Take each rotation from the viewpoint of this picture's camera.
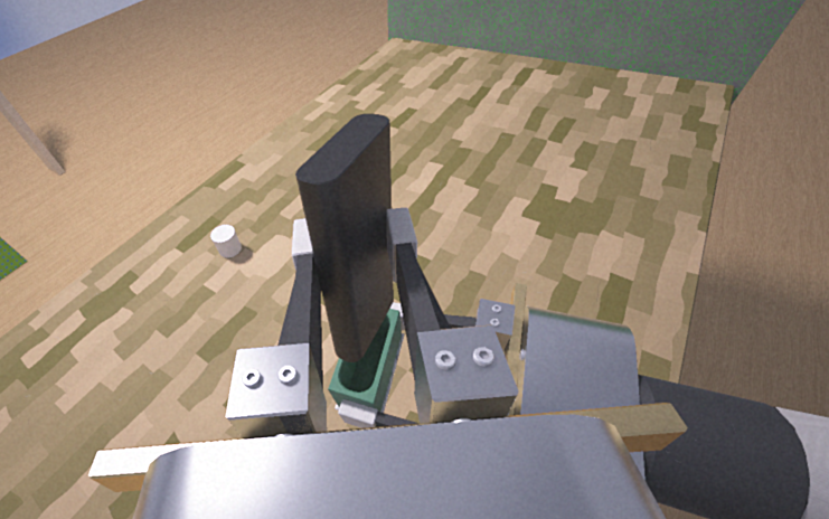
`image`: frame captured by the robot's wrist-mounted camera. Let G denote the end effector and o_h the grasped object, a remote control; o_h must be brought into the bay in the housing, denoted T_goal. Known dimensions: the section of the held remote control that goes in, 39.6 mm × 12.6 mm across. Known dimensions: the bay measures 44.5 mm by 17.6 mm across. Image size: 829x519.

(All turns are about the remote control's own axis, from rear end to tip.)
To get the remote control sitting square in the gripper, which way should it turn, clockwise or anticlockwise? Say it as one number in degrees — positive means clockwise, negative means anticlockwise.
-32
